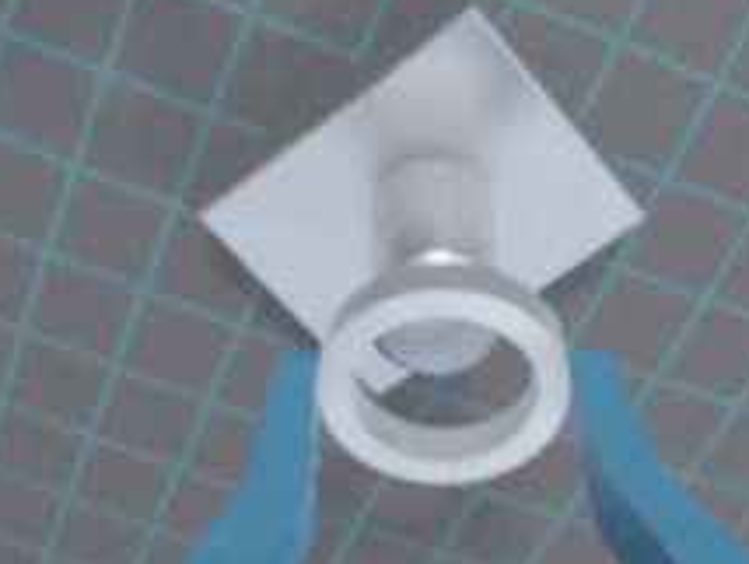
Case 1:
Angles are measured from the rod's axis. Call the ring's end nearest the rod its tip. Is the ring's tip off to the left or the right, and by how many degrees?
The right, 2.5°

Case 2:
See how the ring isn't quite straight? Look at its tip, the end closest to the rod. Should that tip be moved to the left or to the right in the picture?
Left

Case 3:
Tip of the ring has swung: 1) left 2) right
2

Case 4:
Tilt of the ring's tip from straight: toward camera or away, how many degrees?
Toward, 3.2°

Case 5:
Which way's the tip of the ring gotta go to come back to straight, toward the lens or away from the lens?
Away

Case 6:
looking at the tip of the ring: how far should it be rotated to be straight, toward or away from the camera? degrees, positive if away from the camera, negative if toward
+3.2°

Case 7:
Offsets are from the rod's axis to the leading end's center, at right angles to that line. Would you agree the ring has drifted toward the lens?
Yes

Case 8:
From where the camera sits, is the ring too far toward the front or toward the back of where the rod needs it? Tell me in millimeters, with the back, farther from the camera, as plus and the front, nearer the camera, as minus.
-2.1 mm
